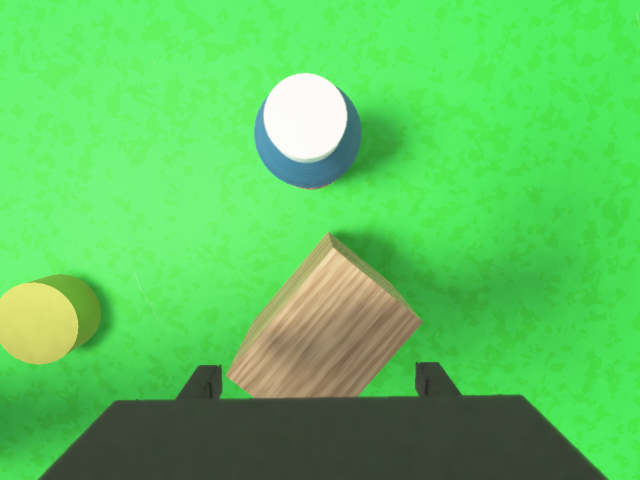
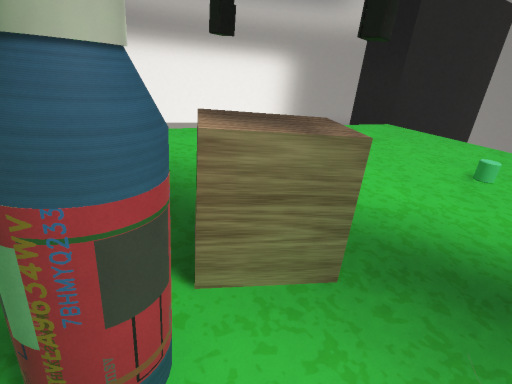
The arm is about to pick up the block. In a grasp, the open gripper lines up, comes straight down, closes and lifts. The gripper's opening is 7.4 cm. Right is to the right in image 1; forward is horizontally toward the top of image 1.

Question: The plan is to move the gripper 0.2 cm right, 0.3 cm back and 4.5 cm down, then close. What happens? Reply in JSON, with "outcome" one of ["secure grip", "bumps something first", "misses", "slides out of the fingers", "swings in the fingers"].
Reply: {"outcome": "bumps something first"}
